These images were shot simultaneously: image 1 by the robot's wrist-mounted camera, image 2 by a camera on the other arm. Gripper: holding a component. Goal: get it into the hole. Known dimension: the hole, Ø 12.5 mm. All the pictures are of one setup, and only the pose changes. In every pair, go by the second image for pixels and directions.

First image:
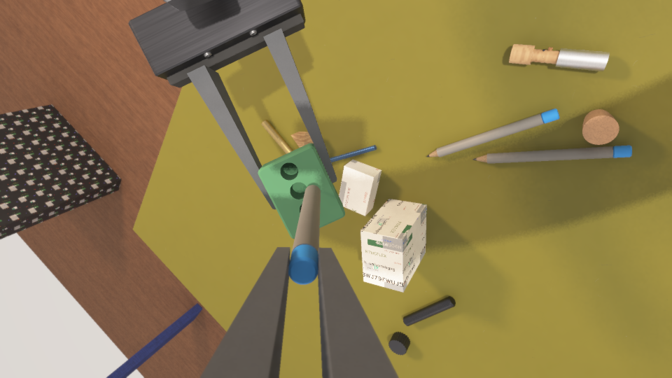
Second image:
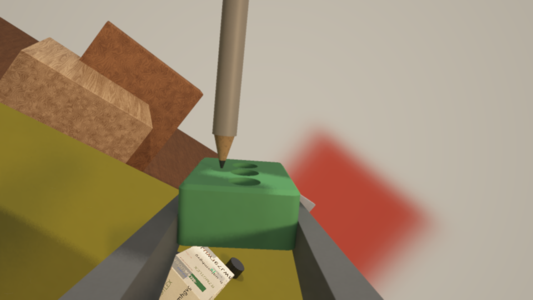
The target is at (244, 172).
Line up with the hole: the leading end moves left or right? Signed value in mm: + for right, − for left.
+10.2
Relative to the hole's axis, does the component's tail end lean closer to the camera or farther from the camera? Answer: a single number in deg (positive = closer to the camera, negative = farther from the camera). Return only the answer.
+0.6
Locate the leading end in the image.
(221, 168)
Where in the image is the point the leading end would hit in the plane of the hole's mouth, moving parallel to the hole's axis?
(221, 169)

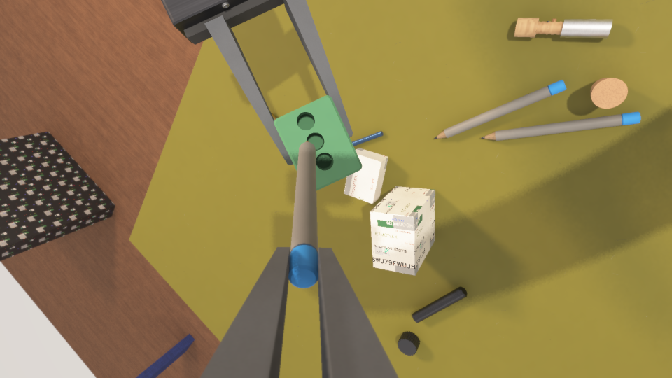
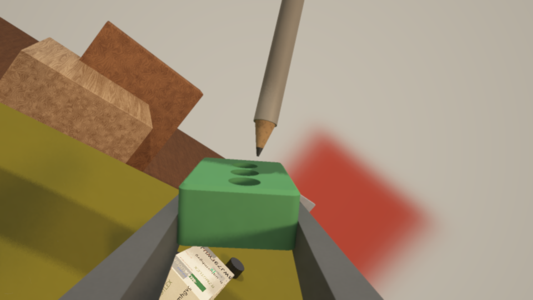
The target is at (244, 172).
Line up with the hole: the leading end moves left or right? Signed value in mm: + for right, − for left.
-5.0
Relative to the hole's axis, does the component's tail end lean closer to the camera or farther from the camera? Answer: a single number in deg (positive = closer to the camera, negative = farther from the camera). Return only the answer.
-18.6
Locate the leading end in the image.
(257, 156)
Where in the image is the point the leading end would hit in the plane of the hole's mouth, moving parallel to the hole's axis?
(256, 174)

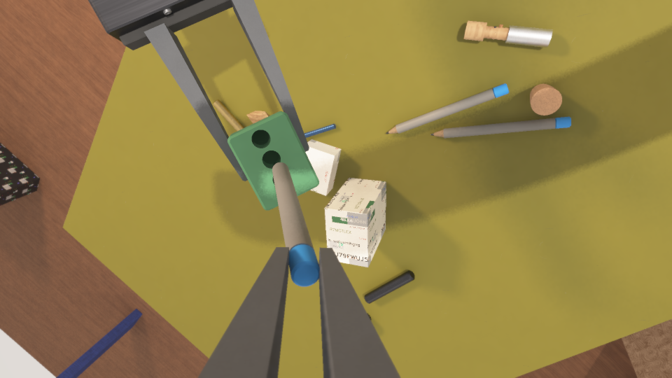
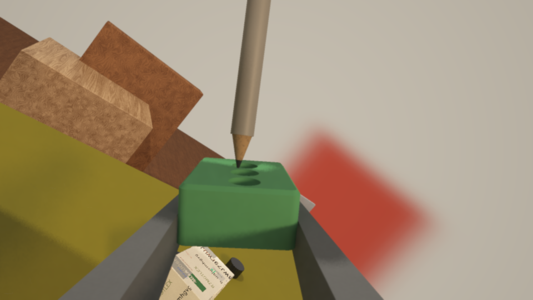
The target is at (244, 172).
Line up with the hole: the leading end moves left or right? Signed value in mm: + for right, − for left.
+3.2
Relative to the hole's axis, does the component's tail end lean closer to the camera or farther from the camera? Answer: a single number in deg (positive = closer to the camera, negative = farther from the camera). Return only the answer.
-6.8
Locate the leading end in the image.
(237, 168)
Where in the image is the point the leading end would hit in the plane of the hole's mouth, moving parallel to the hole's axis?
(237, 169)
